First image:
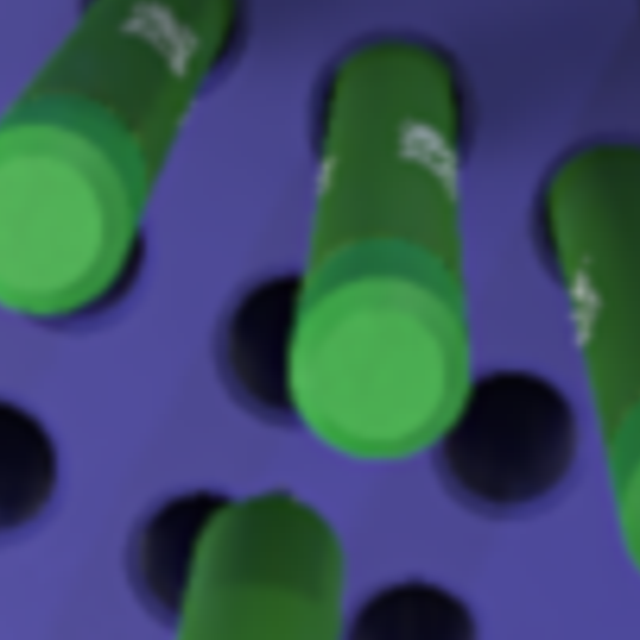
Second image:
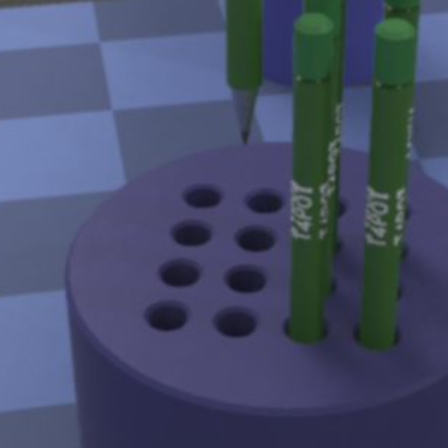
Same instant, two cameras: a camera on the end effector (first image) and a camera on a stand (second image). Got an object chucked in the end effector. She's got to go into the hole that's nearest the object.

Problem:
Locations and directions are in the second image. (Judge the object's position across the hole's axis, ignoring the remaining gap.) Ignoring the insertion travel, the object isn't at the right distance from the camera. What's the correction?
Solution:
Move it farther from the camera.
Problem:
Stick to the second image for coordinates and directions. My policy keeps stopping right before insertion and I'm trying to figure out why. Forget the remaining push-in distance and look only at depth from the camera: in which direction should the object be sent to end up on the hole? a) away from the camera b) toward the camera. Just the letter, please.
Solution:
a
